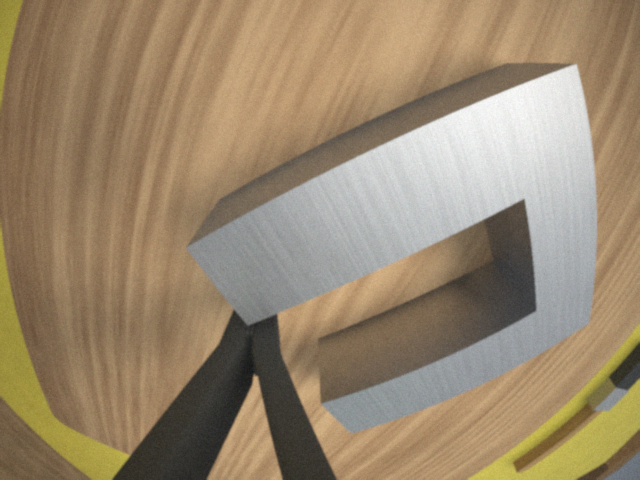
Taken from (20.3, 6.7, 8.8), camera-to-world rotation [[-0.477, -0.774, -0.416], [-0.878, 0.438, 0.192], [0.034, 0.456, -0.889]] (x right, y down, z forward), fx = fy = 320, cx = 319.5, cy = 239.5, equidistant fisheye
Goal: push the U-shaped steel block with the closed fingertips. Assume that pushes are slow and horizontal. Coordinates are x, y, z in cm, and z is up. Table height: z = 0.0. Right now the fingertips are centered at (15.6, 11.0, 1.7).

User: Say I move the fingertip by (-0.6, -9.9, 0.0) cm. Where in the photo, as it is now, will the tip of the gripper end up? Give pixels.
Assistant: (563, 186)

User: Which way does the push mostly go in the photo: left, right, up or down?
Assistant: right

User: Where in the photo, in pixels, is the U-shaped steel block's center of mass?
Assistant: (455, 261)

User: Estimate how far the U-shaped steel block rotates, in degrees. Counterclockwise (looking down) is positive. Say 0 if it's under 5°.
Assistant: -15

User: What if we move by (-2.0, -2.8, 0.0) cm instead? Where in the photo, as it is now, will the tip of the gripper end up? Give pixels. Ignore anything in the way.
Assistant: (375, 326)
